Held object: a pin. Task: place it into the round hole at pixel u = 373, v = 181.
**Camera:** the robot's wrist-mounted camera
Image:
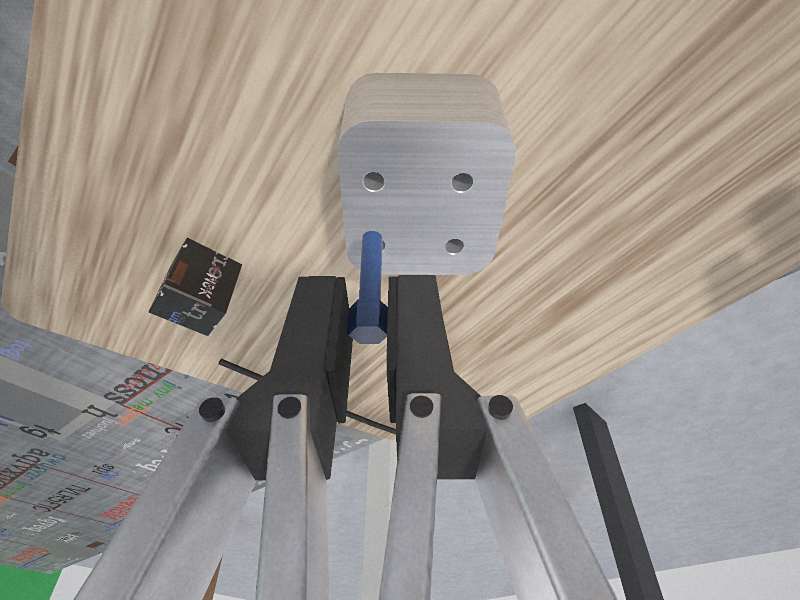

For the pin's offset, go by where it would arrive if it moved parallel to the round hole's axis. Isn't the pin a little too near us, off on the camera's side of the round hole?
No

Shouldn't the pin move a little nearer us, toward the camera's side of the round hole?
Yes

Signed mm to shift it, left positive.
0.6 mm

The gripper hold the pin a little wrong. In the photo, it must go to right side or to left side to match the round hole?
Left side

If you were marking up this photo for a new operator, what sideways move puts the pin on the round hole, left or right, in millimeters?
Left, 0.6 mm

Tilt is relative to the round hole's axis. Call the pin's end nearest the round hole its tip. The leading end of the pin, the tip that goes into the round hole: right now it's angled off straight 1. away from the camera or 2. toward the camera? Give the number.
2

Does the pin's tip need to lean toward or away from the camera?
It needs to lean away from the camera.

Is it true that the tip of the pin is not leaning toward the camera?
No
